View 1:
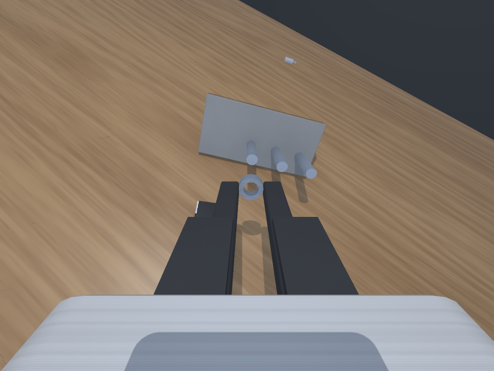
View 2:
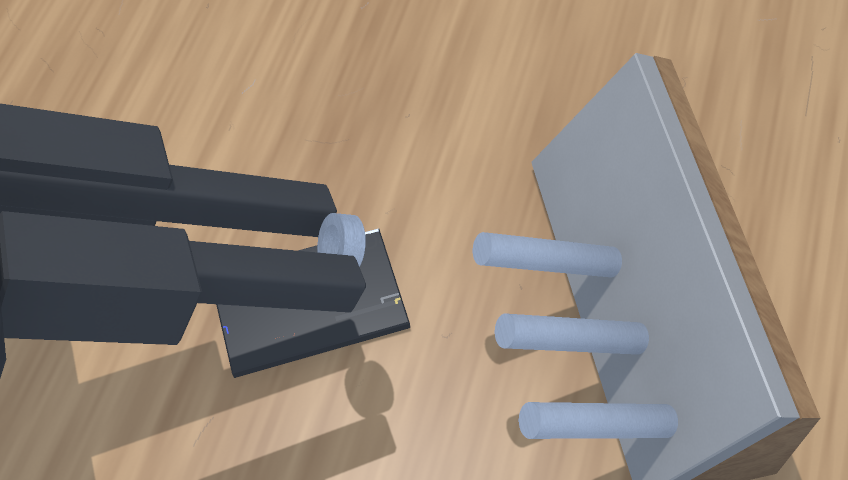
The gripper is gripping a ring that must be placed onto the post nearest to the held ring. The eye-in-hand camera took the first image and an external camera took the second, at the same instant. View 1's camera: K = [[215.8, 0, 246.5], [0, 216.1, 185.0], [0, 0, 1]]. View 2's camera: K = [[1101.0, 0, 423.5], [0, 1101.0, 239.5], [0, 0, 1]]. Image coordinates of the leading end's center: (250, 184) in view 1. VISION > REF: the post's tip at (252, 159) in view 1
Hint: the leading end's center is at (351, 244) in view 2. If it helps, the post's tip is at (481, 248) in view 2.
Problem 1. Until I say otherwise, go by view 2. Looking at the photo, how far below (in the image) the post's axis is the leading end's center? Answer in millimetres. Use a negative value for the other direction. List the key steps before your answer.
Leading end at (351, 244), post at (481, 248)
Gap along the axis ≈ 45.0 mm
Pushed straight on, it lands at (472, 256)
Its miss has a component of 8.9 px down in the image
Scale that way ≈ 3.04 px/mm
Offset = 8.9 / 3.04 = 2.9 mm
So: +2.9

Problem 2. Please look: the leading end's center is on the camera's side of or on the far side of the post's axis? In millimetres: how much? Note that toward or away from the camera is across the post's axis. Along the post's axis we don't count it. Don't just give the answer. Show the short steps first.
View 2: leading end at (351, 244), post at (481, 248)
View 1: leading end at (250, 184), post at (252, 159)
Let g be the gap along the axis, d the offset away from view 2's camera, and s the offset downward in view 2
s ≈ 2.9 mm
In view 2 it looks 40.1 mm out along the axis: 0.83 g + 0.56 d = 40.1
In view 1 it looks -2.3 mm across the axis (right is positive): -0.79 d + 0.61 s = -2.3
Solving: g = 44.8 mm, d = 5.2 mm
So: Far side, 5.2 mm
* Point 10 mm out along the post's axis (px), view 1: (252, 163)
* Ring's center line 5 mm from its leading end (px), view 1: (250, 187)
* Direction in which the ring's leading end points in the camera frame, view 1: [0.00, -0.44, 0.90]
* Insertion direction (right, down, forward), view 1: [0.00, -0.43, 0.90]
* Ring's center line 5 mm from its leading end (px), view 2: (337, 243)
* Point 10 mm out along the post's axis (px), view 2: (456, 246)
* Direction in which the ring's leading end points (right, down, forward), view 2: [0.86, 0.08, 0.51]
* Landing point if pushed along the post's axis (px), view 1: (250, 165)

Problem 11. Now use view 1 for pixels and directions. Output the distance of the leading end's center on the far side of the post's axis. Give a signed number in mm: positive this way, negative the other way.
+5.5
